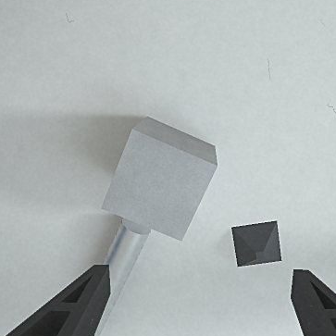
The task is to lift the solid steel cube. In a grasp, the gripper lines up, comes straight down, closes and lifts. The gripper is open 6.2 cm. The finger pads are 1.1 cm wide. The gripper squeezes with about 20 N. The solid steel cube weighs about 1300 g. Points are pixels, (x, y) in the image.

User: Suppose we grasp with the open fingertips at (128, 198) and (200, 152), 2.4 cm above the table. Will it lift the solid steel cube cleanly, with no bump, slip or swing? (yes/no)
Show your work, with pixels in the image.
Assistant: Way in: a finger hits the solid steel cube at (209, 169).
Answer: no
